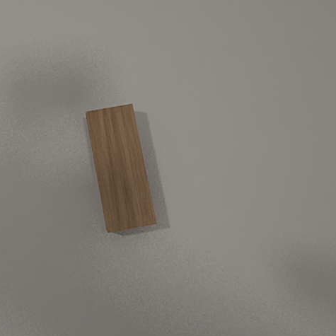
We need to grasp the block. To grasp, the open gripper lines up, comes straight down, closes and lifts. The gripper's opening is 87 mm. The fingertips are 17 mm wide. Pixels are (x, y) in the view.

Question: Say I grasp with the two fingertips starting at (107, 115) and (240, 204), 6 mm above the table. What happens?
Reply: A finger hits the block on the way in.
